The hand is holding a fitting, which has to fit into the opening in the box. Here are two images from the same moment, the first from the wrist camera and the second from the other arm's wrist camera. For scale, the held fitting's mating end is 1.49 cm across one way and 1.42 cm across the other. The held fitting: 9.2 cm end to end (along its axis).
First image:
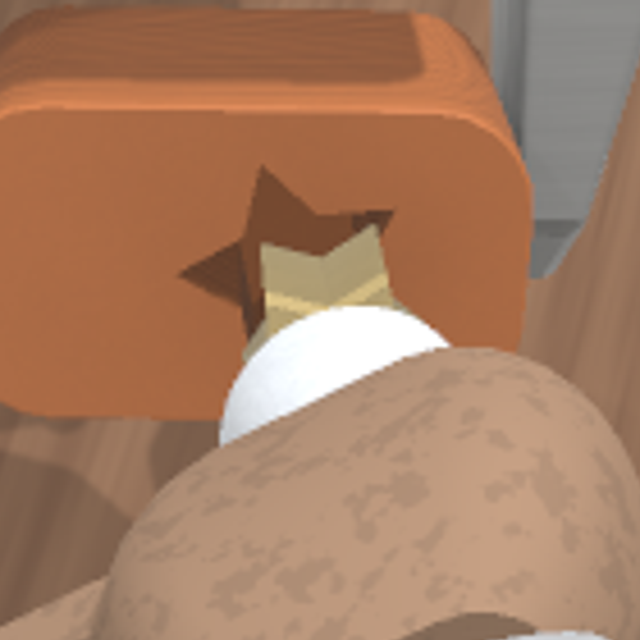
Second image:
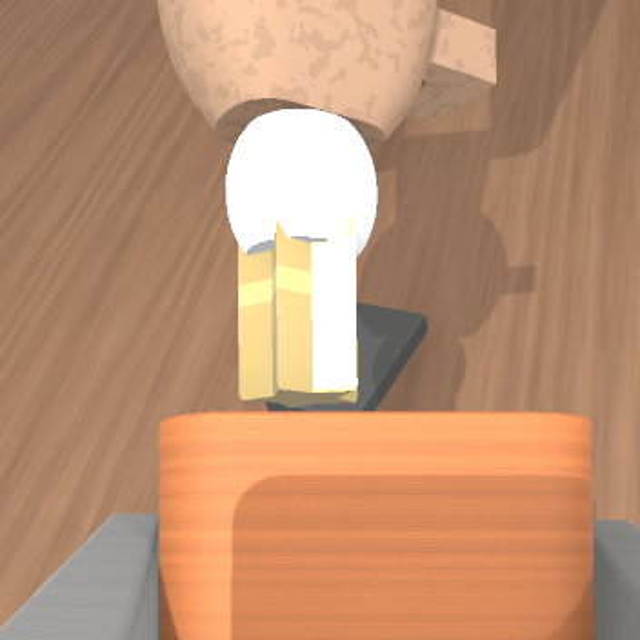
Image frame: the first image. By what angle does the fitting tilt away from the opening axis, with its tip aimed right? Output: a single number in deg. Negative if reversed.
-1

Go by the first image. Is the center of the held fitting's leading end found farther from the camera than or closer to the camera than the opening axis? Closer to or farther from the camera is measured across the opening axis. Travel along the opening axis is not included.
Farther

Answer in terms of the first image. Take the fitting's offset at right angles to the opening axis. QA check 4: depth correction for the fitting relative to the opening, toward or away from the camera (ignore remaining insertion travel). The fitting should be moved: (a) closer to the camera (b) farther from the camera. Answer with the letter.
a

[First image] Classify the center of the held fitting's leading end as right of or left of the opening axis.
Right

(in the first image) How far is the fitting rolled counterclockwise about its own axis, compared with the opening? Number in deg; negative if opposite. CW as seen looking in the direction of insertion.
29

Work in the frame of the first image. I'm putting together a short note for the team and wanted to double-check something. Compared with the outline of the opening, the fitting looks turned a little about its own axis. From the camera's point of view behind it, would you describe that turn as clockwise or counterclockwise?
Counterclockwise
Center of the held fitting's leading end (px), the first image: (328, 305)
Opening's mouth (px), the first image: (295, 276)
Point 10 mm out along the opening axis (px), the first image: (299, 322)
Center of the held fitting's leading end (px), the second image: (303, 398)
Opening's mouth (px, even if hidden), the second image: (326, 429)
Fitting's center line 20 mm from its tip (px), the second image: (302, 233)
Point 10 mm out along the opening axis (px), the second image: (326, 346)
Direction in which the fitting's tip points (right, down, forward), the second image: [0.01, 1.00, -0.02]
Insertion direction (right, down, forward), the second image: [0.00, 1.00, -0.03]
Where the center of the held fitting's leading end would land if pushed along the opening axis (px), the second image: (303, 430)
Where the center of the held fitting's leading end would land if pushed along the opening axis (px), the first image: (326, 288)
